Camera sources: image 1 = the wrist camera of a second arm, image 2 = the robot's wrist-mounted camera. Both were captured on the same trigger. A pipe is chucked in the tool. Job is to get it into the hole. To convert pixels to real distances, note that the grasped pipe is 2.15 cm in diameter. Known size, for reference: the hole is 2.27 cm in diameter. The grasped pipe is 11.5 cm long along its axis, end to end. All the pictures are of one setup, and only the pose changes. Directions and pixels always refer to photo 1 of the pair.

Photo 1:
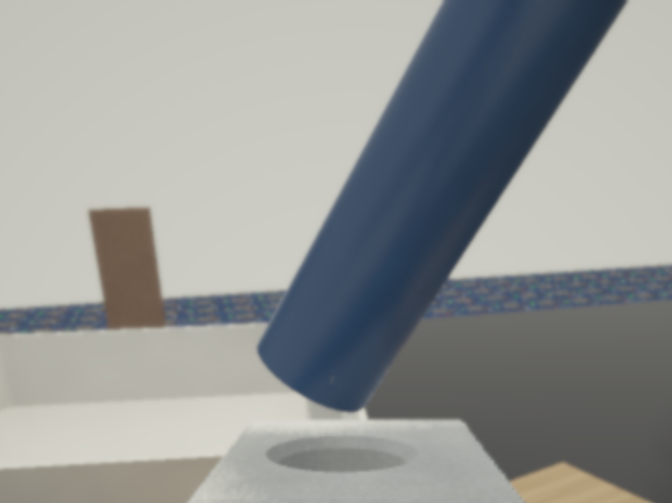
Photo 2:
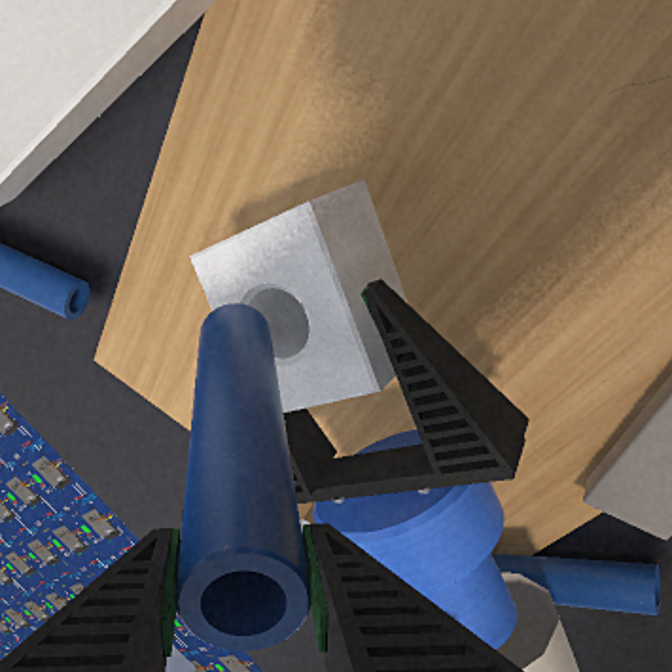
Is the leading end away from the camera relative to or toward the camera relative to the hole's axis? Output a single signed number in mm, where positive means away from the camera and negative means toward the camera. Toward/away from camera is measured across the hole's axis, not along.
+2

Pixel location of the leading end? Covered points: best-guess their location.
(312, 373)

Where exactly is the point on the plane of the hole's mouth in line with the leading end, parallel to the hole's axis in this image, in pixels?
(313, 449)

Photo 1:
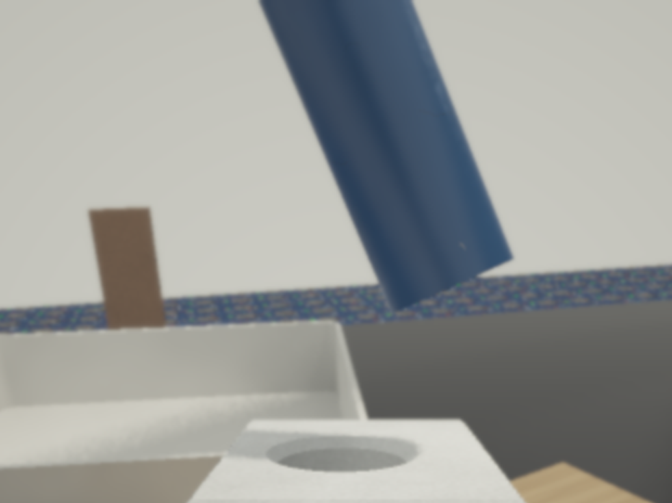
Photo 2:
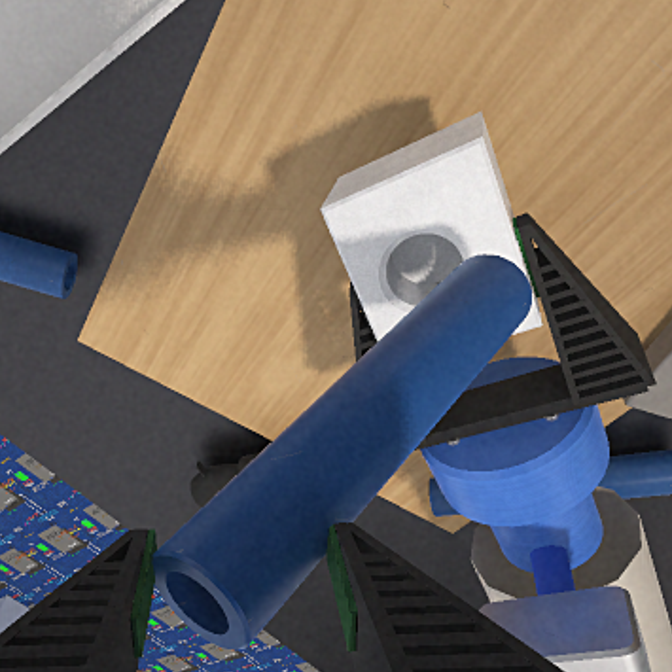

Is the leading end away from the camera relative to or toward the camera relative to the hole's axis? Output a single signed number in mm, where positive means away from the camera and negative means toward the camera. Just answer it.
-1

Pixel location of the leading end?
(451, 287)

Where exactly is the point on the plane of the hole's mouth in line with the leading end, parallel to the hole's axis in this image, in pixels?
(446, 454)

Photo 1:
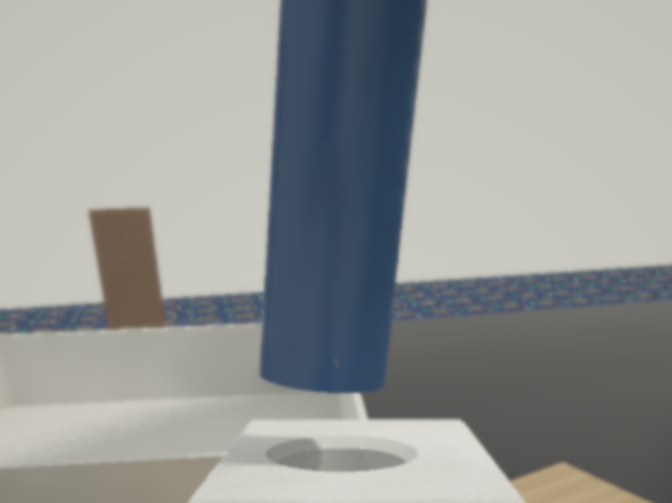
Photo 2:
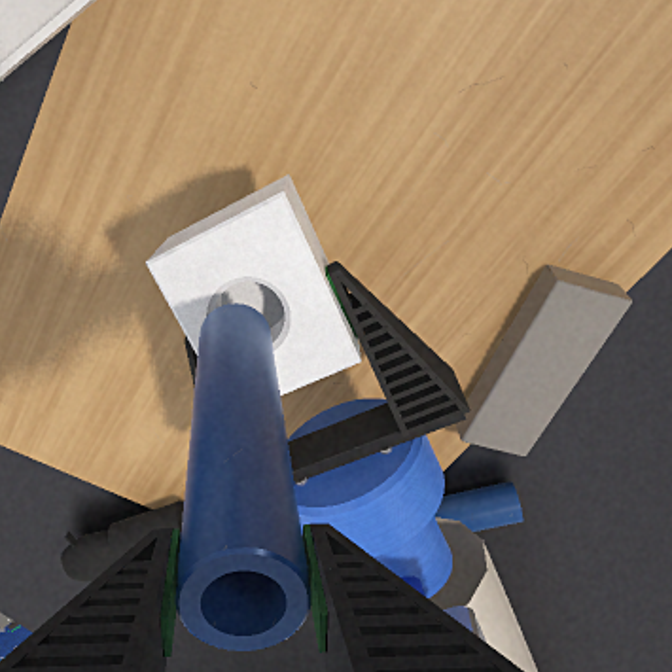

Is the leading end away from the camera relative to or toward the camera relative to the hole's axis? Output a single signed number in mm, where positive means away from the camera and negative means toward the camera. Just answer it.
0

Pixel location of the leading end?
(322, 377)

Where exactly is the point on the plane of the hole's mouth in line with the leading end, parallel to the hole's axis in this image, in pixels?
(323, 452)

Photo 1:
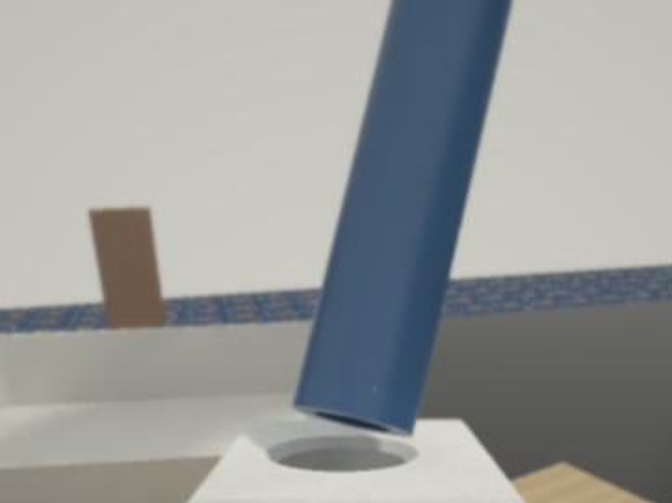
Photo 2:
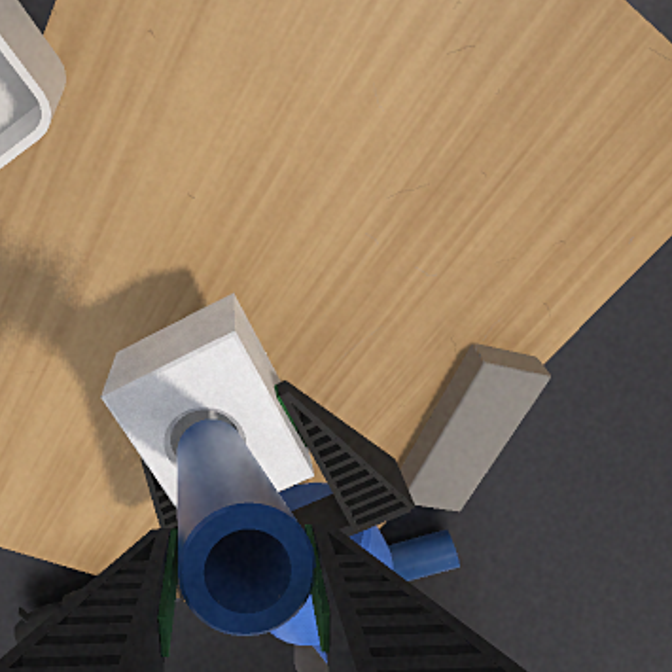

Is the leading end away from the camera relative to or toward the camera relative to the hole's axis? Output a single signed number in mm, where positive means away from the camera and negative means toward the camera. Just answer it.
-1

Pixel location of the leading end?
(352, 422)

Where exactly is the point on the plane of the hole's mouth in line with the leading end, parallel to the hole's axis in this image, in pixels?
(352, 453)

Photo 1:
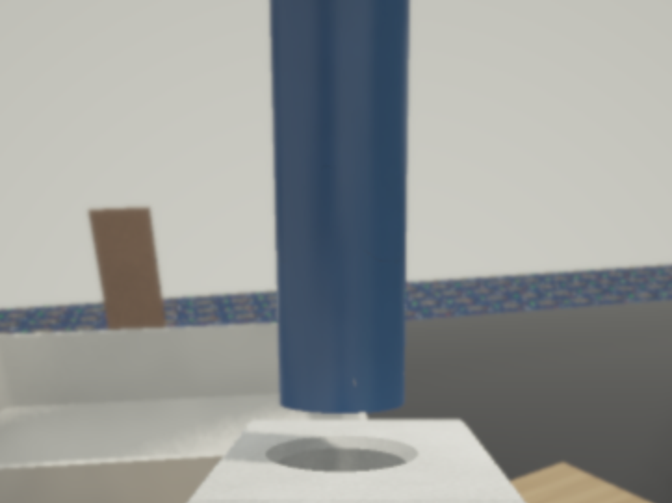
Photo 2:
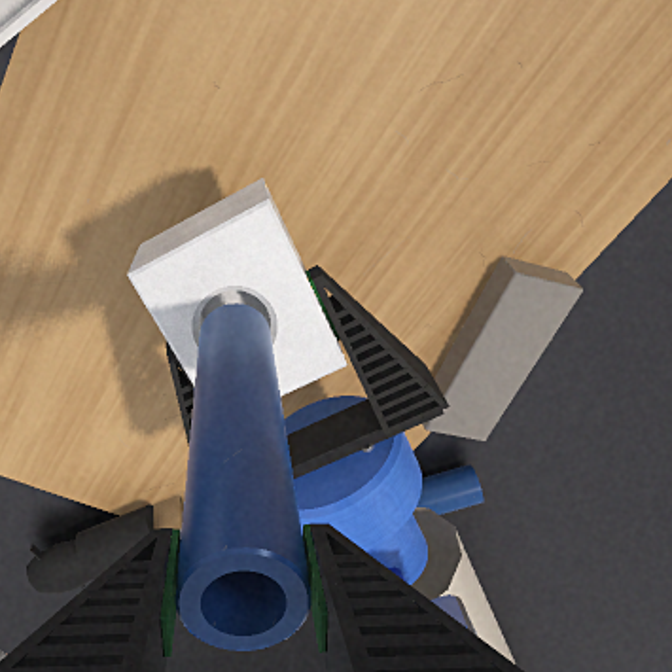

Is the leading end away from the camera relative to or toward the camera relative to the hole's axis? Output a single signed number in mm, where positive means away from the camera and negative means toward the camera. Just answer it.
0

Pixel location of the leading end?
(341, 402)

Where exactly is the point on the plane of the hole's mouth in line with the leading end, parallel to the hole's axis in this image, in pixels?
(342, 452)
